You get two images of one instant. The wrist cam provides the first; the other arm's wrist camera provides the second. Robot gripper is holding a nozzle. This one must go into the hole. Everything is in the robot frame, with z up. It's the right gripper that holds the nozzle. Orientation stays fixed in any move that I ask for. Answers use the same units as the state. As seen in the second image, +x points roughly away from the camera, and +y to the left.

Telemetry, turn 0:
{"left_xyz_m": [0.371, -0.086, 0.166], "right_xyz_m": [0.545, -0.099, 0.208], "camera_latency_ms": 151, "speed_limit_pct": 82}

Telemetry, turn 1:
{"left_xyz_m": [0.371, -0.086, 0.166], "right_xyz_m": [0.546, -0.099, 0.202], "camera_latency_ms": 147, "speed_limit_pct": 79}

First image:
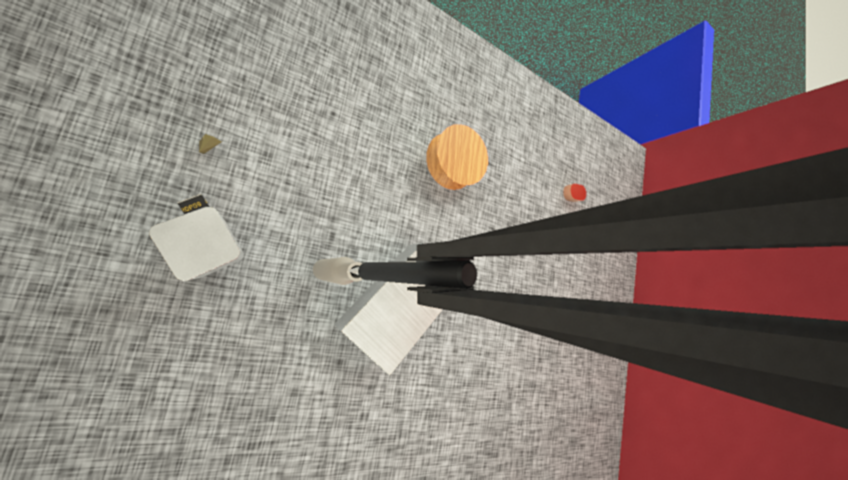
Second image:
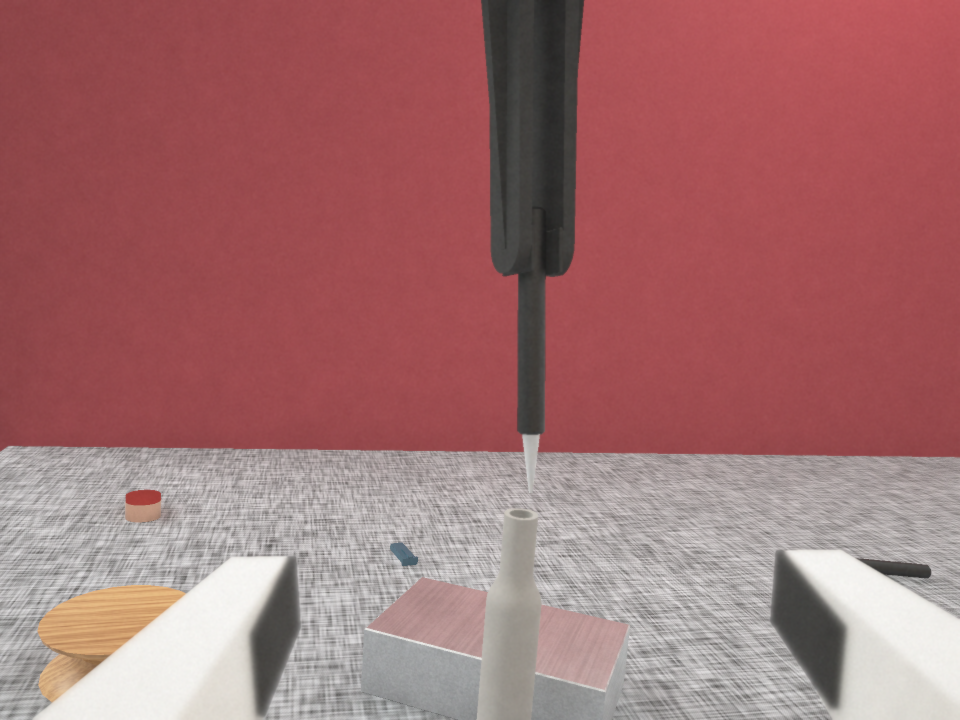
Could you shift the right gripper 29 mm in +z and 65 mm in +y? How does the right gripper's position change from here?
[0.000, 0.065, 0.029]
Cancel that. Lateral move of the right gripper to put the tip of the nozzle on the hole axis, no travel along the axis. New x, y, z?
[0.553, -0.097, 0.202]
